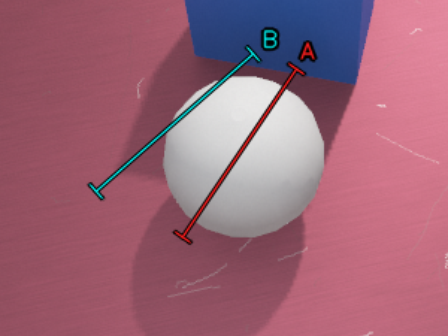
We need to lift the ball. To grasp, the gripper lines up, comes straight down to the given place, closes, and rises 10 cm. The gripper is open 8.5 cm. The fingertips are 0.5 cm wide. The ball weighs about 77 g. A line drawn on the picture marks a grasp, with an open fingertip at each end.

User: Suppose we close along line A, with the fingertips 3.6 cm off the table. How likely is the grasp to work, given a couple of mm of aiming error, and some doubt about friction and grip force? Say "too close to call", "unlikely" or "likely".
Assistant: likely
